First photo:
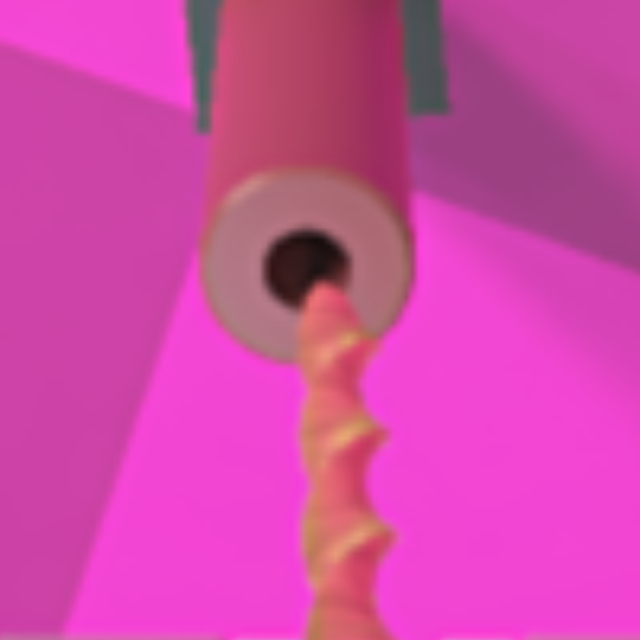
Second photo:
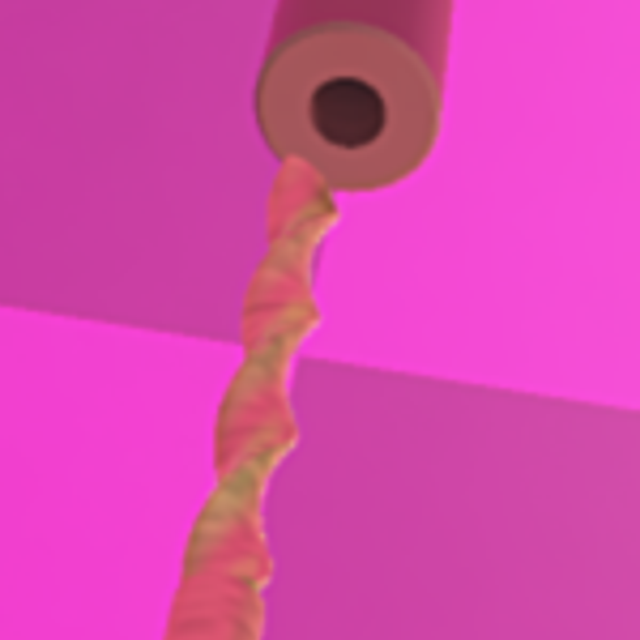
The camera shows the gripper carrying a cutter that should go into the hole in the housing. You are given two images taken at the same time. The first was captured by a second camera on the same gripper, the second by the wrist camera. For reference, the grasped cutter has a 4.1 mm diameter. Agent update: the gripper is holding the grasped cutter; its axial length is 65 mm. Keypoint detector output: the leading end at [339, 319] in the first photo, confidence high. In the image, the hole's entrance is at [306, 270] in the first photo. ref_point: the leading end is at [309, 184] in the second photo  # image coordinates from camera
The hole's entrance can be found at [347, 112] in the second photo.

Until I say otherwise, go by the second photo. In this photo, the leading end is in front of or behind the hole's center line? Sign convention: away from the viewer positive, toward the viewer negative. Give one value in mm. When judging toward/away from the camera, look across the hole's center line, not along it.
1

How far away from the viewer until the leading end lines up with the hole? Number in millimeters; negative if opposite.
-1

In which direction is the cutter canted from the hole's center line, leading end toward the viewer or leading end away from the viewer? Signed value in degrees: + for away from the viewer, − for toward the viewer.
-2

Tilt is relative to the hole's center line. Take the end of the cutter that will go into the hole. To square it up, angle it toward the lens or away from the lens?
Away from the lens
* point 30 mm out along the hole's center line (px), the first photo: [302, 552]
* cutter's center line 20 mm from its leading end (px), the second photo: [264, 392]
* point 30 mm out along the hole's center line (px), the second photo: [295, 400]
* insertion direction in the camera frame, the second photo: [-0.02, -0.63, 0.77]
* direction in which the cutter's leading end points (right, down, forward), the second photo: [0.00, -0.65, 0.76]
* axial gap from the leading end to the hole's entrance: 7 mm
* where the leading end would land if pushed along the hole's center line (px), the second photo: [321, 123]
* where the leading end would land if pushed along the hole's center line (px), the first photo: [338, 259]
